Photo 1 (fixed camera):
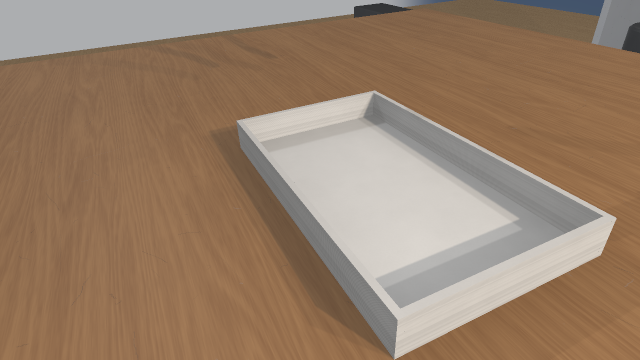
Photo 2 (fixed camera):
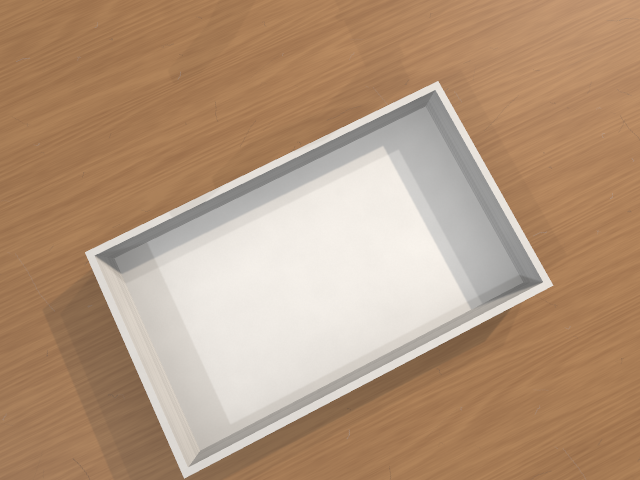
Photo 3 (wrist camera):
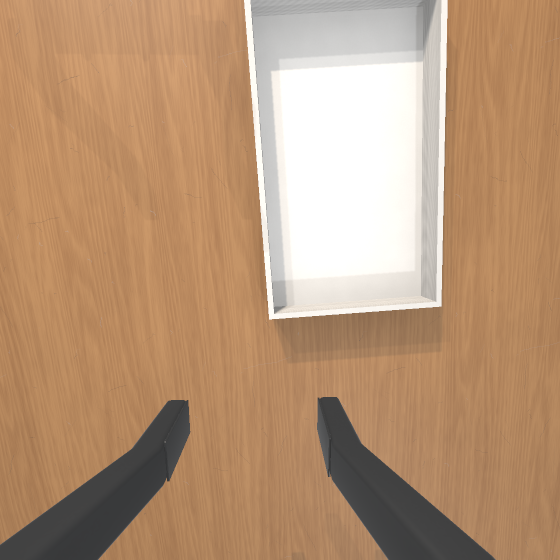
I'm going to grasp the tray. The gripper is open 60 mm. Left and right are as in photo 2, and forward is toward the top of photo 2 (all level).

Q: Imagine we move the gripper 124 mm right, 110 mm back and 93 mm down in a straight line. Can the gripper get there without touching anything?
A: Yes
